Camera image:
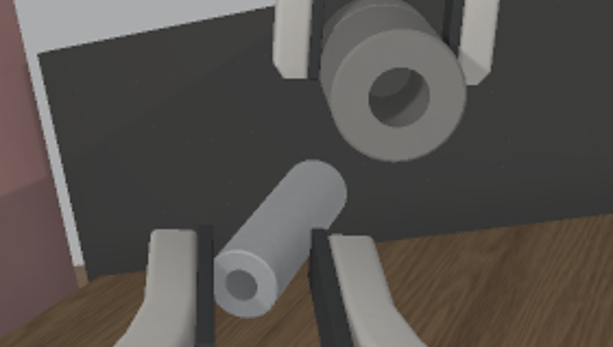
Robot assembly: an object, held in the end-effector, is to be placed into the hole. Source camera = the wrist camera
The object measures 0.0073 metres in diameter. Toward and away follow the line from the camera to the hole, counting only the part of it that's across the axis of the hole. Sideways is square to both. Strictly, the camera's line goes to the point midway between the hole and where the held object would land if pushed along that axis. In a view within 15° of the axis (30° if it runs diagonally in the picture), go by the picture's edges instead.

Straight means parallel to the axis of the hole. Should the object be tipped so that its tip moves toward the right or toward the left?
Its tip should move toward the left.
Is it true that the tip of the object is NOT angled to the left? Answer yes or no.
yes
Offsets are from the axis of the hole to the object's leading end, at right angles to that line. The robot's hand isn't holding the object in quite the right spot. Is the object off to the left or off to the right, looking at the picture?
It's off to the left.
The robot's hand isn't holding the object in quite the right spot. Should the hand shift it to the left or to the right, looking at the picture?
It should shift it to the right.
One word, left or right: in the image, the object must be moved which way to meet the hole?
right
